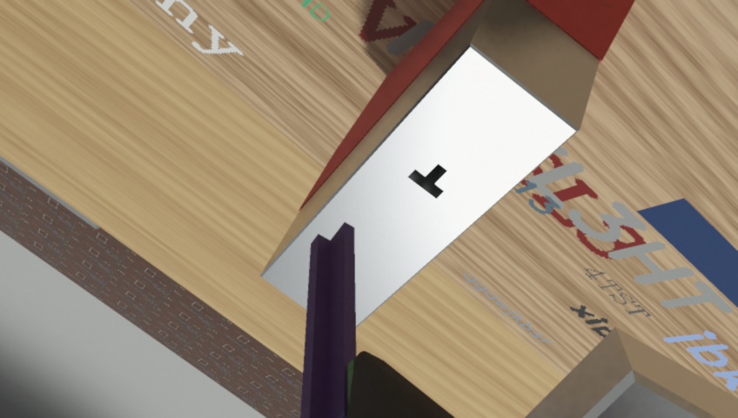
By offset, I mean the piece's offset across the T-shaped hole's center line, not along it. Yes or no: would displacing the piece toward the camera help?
No
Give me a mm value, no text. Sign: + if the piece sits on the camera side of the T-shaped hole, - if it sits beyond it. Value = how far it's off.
1
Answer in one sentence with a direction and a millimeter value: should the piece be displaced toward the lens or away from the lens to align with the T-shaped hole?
It should be displaced 1 mm away from the lens.
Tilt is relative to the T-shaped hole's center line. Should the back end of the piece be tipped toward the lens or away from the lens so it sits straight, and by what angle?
Away from the lens, 16°
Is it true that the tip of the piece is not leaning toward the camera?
Yes
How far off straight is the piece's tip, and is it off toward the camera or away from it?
16°, away from the camera
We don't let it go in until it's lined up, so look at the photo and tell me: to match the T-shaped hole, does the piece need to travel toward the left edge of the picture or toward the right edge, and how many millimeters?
Toward the right edge, 11 mm
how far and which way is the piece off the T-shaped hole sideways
11 mm left
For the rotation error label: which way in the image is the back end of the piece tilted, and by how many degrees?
Right, 15°
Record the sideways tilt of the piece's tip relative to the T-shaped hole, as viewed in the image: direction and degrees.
Left, 15°
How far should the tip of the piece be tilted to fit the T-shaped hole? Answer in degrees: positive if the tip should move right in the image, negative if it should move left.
+15°
